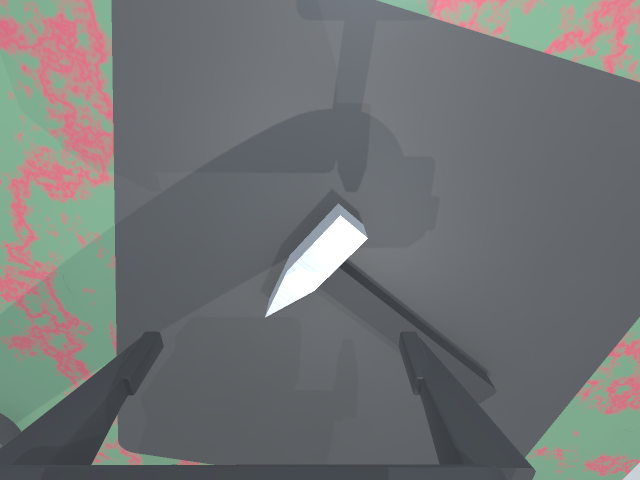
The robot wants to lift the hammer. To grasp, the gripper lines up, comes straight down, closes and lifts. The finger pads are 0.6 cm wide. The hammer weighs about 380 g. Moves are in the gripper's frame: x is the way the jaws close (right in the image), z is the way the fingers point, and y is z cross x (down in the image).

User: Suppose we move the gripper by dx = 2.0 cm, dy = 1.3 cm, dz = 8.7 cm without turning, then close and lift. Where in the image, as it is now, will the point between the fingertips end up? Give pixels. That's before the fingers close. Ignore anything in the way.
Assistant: (323, 268)

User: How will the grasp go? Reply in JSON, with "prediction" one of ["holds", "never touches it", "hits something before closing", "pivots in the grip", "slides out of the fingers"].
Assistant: {"prediction": "holds"}
